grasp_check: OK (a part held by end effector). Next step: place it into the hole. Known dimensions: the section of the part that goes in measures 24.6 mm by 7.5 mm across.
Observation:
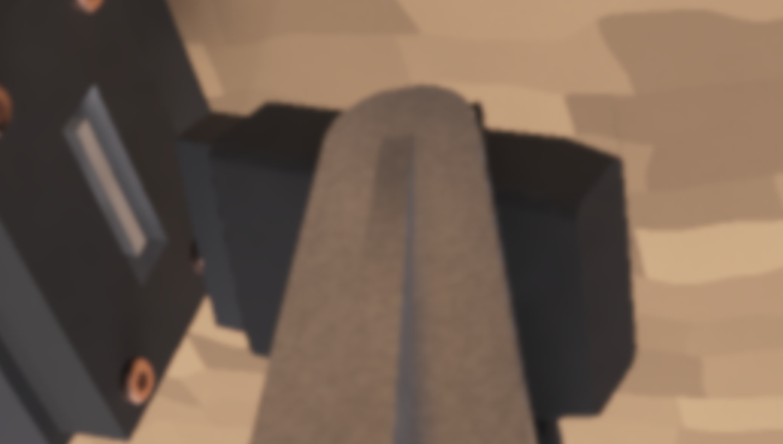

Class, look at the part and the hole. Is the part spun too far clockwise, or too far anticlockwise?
clockwise

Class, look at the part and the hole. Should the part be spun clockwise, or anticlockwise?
anticlockwise

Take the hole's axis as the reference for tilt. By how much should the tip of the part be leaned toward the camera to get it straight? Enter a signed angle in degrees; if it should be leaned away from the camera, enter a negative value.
7°

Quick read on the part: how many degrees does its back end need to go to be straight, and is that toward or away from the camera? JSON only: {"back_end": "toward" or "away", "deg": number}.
{"back_end": "away", "deg": 7}

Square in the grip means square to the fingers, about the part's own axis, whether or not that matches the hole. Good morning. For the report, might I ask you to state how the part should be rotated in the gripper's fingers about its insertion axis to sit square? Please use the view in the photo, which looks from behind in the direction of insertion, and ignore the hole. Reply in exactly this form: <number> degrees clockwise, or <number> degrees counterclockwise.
15 degrees counterclockwise

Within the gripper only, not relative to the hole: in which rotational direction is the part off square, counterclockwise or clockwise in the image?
Clockwise

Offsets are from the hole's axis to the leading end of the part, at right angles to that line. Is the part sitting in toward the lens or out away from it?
out

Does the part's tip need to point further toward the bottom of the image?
Yes

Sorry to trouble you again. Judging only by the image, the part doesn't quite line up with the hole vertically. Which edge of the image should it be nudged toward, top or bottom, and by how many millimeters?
Top, 3 mm
